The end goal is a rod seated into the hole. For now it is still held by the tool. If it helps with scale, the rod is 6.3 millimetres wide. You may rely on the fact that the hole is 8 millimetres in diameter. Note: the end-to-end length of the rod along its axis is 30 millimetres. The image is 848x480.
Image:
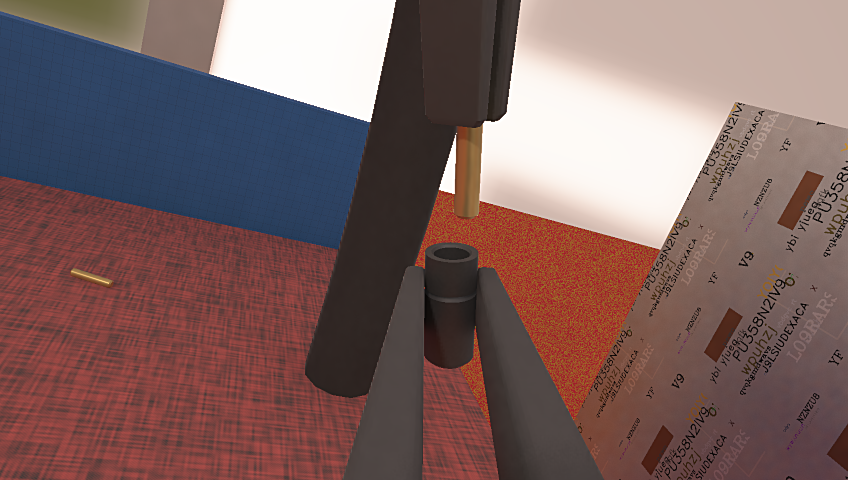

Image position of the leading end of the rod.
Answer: (466, 216)

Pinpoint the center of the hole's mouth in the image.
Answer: (451, 251)

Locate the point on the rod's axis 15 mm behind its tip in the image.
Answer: (468, 157)

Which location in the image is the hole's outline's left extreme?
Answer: (433, 251)

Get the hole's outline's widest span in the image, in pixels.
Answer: 36 px

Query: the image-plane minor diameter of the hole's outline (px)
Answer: 14 px

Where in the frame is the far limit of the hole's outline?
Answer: (452, 245)

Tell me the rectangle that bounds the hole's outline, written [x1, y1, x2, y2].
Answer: [433, 245, 469, 258]

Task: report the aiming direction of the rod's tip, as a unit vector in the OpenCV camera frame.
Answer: [-0.01, 0.93, 0.36]

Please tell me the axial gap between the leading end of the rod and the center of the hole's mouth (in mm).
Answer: 2.1 mm

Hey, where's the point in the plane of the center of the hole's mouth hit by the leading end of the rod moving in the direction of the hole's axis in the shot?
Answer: (465, 224)

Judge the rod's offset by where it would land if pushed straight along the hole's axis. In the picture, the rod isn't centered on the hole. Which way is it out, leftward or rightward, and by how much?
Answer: Rightward, 3.0 mm

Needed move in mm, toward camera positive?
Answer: 18.7 mm

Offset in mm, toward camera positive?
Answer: -18.7 mm

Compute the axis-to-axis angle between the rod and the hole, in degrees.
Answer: 0°
